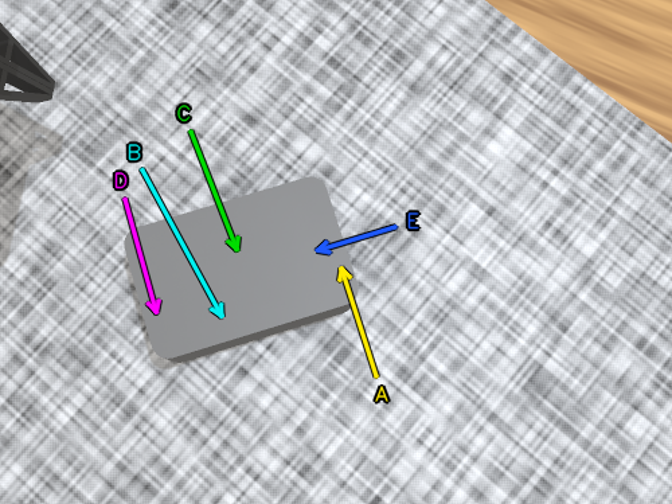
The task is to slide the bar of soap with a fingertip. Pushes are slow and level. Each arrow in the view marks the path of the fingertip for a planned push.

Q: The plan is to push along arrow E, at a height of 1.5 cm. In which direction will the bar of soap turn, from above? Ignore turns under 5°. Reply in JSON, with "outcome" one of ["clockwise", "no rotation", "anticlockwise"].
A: {"outcome": "no rotation"}
